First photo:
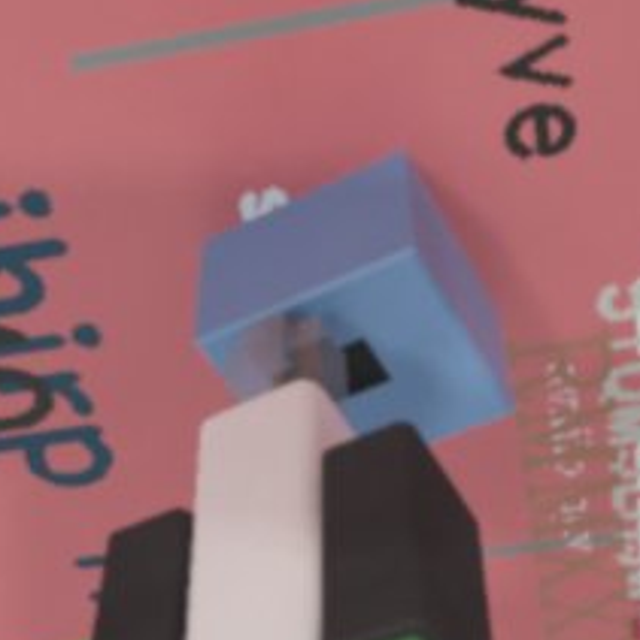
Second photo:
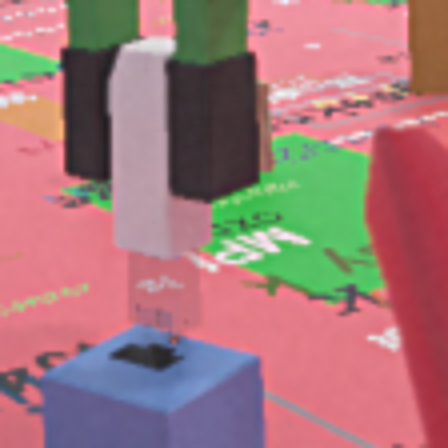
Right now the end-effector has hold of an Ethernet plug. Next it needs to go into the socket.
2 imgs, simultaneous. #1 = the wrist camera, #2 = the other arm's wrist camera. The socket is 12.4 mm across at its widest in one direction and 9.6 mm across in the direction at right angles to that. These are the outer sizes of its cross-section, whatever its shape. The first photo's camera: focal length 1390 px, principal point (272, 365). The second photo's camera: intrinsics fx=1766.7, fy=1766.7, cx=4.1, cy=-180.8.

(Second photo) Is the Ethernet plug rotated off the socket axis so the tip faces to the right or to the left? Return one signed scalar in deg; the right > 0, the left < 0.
-2.1
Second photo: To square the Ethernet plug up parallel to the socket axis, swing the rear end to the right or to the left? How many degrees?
2.1 degrees left
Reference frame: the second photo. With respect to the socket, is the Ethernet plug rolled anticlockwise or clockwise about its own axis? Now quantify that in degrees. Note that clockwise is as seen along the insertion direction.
0.0 degrees
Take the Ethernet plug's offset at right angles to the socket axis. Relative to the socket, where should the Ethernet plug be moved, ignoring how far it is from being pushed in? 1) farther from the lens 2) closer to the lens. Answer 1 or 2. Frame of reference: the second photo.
2
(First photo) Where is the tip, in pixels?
(285, 353)
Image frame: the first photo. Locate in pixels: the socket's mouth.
(330, 378)
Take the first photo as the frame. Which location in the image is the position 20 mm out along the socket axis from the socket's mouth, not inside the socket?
(333, 503)
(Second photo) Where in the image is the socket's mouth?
(145, 356)
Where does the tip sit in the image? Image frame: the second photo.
(164, 324)
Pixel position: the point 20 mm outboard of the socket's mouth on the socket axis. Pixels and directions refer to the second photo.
(139, 247)
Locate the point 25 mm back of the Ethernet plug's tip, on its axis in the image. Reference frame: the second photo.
(162, 190)
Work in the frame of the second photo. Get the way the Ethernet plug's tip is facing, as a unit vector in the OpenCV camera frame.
[0.03, 1.00, 0.09]
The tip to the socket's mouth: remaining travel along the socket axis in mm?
3.0 mm
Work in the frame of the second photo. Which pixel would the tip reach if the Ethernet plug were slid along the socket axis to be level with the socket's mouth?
(165, 340)
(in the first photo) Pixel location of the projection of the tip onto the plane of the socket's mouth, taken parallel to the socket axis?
(286, 336)
